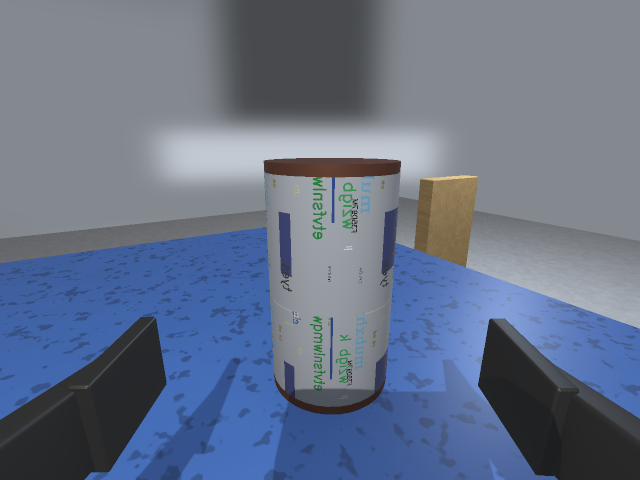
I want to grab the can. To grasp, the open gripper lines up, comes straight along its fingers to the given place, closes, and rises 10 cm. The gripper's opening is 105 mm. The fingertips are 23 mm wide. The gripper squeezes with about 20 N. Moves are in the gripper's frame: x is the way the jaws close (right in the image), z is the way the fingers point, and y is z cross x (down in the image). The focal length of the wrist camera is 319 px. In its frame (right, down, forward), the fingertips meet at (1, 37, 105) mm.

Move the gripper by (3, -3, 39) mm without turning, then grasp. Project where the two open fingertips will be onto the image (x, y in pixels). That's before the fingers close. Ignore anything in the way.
(210, 291) and (447, 291)

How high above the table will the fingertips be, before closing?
67 mm

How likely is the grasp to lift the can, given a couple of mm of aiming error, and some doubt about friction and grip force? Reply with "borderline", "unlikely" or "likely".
unlikely
